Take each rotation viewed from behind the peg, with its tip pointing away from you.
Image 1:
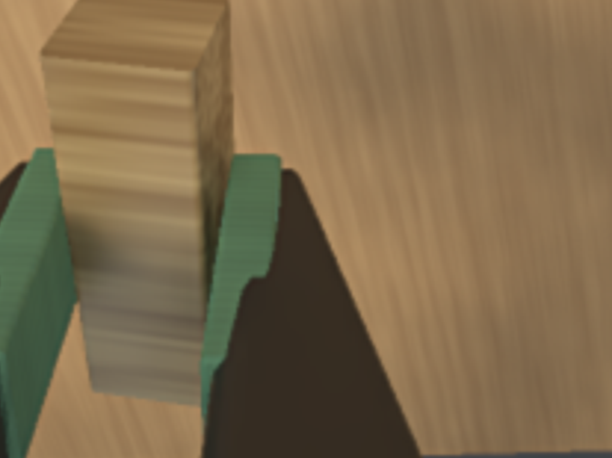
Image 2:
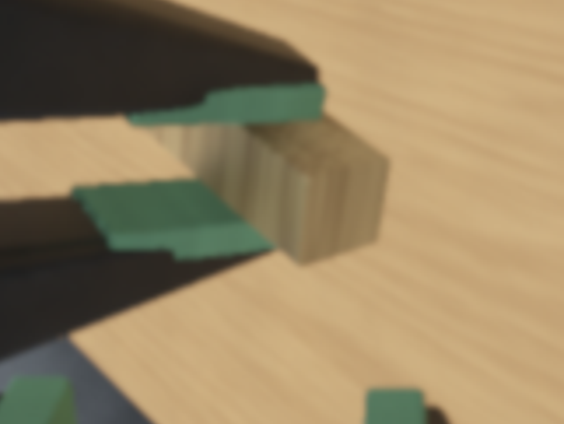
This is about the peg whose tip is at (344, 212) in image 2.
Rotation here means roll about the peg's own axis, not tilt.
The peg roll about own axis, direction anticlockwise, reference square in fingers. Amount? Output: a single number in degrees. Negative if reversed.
-8

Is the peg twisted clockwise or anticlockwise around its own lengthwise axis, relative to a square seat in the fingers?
Clockwise

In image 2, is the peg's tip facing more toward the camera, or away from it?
Toward
